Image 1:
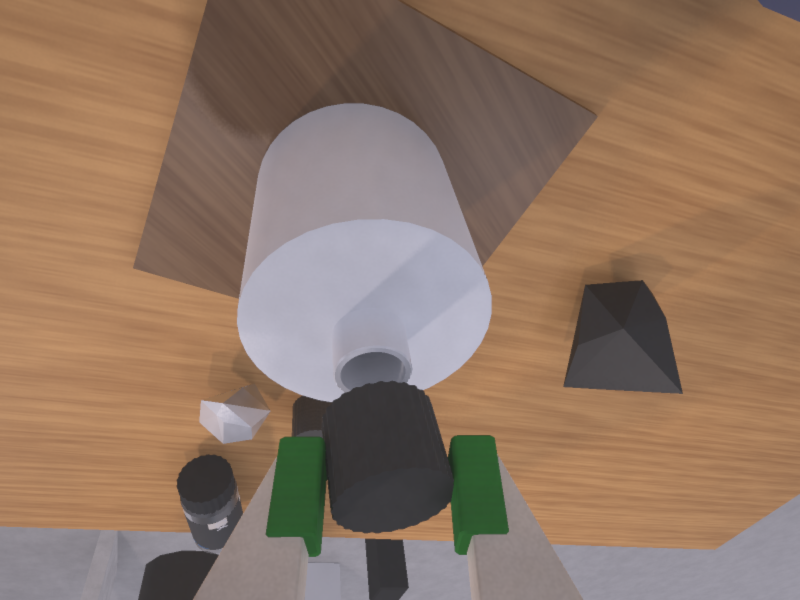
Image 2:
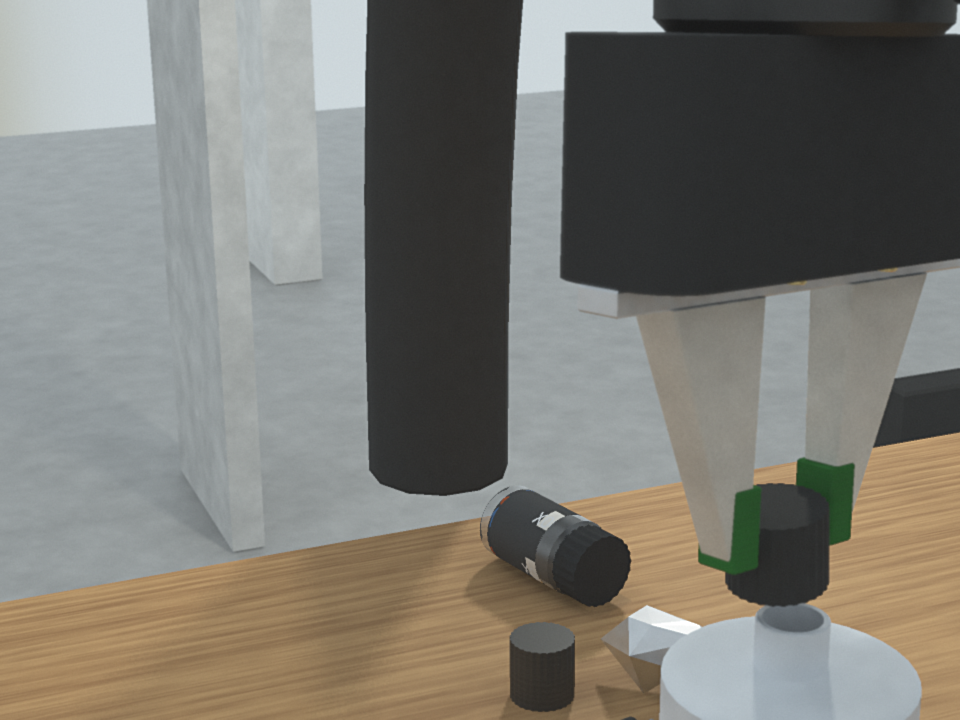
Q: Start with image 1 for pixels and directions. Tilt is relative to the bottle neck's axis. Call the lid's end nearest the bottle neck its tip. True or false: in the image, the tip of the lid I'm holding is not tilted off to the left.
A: False

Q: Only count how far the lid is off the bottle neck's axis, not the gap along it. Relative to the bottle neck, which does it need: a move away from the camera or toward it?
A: toward

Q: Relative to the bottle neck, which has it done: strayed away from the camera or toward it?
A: away

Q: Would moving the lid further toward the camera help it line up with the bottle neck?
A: Yes
